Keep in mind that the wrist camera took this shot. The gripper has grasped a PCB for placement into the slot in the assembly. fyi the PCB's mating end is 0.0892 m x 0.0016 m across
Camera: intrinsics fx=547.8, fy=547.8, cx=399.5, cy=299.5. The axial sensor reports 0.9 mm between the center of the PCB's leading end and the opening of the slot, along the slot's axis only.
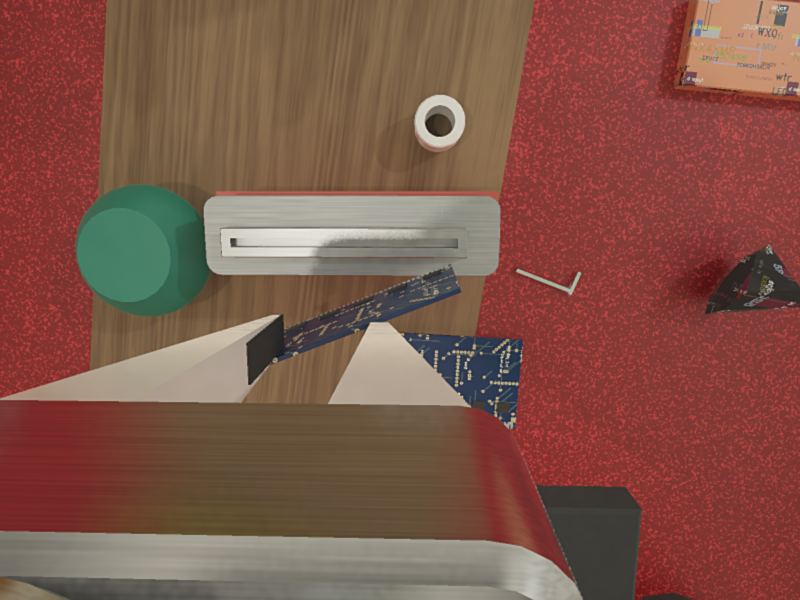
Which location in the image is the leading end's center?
[348, 305]
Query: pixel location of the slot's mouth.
[343, 243]
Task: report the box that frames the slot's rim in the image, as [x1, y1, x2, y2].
[230, 237, 457, 248]
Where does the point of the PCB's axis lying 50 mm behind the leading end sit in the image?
[327, 338]
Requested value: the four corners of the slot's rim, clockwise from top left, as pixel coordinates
[230, 237], [457, 238], [457, 248], [230, 247]
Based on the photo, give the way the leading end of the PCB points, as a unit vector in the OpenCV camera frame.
[0.04, -0.20, 0.98]
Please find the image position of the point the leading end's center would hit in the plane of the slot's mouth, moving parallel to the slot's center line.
[348, 305]
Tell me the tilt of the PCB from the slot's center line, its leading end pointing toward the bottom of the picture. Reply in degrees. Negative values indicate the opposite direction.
-1
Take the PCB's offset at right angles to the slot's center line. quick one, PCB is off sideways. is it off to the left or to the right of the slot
to the right
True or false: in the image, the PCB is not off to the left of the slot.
True
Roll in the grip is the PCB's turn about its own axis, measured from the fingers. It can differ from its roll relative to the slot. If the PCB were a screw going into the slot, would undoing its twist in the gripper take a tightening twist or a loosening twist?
It would take a tightening twist of 22 degrees.
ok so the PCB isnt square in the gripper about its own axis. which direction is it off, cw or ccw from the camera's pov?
ccw
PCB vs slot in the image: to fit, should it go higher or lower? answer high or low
high
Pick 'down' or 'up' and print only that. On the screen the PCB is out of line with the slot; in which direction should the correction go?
up
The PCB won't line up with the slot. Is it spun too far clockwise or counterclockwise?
It's spun 22° too far counterclockwise.
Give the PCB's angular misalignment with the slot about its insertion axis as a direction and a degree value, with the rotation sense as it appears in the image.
anticlockwise 22 deg
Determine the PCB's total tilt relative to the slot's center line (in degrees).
1 degree
